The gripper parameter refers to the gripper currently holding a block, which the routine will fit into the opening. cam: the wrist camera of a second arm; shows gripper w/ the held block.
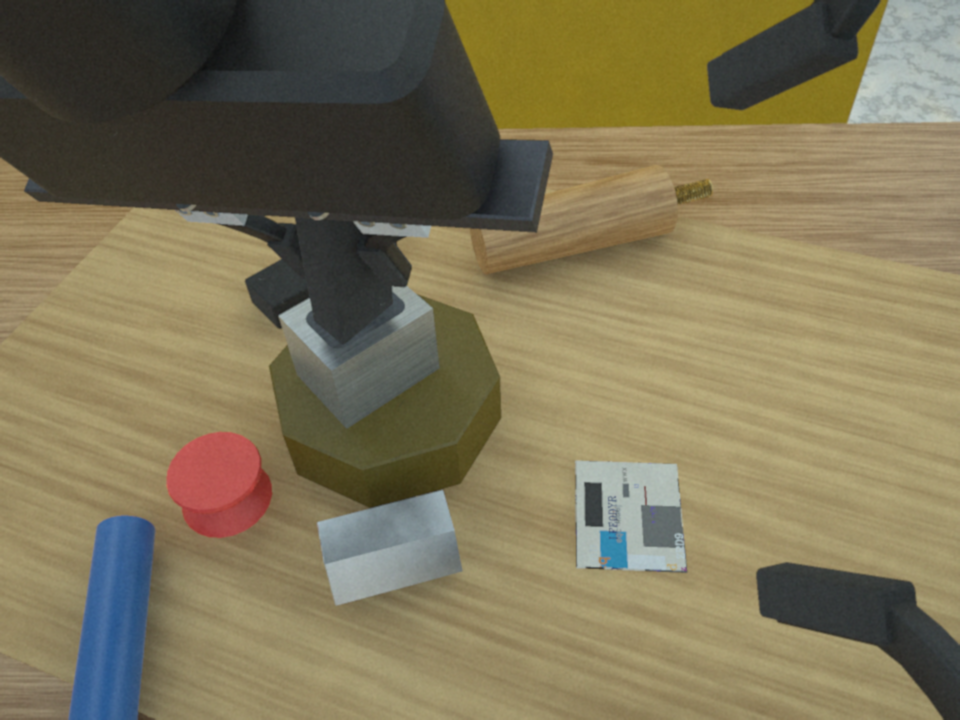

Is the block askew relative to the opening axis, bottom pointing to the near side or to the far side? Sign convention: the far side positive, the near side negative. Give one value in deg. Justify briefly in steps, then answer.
If it were straight, the block would be seen about 45° from end-on
It's seen about 33° from end-on
Its rear end leans 45 - 33 = 12° to the near side, so its bottom points to the far side
Answer: +12

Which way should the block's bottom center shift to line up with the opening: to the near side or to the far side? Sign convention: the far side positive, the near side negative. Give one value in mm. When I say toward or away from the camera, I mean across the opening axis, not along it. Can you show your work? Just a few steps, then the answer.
Bottom at (353, 312), opening at (355, 312)
Gap along the axis ≈ 4.7 mm
Pushed straight in, it lands at (356, 322)
Its miss has a component of 10.5 px to the near side
Scale that way ≈ 2.34 px/mm
Offset = 10.5 / 2.34 = 4.5 mm
Answer: +4.5

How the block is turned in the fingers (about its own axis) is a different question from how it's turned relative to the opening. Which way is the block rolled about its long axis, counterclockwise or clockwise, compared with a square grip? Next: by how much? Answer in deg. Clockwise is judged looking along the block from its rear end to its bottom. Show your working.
Across its bottom, its midline runs from (329, 332) to (377, 292)
Square in the fingers, that would run from (342, 338) to (364, 286)
So it's rolled about 27° clockwise
Answer: 27° clockwise

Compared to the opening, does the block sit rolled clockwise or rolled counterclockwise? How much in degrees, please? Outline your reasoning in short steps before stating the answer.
Across its bottom, its midline runs from (329, 332) to (377, 292)
Matched to the opening, that would run from (326, 329) to (380, 295)
So it's rolled about 8° counterclockwise
Answer: 8° counterclockwise

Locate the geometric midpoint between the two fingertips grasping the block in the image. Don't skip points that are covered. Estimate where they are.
(356, 271)

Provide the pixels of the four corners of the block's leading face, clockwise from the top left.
(315, 320), (363, 281), (390, 304), (343, 343)

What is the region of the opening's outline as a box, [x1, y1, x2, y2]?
[300, 274, 410, 353]

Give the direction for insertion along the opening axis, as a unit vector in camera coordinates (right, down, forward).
[0.04, 0.65, 0.76]

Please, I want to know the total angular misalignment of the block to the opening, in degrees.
12
